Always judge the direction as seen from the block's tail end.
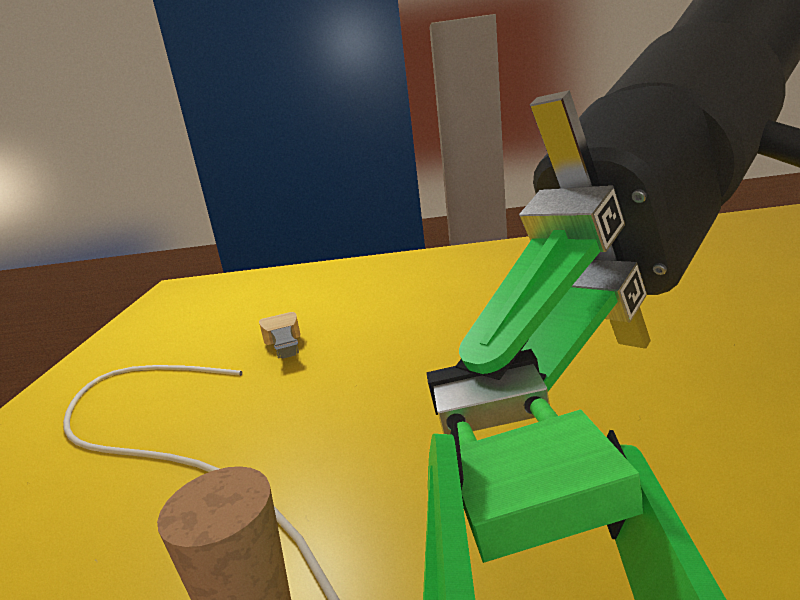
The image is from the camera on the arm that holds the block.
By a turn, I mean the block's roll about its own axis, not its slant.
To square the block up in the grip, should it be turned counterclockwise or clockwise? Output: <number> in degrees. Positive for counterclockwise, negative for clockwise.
-19
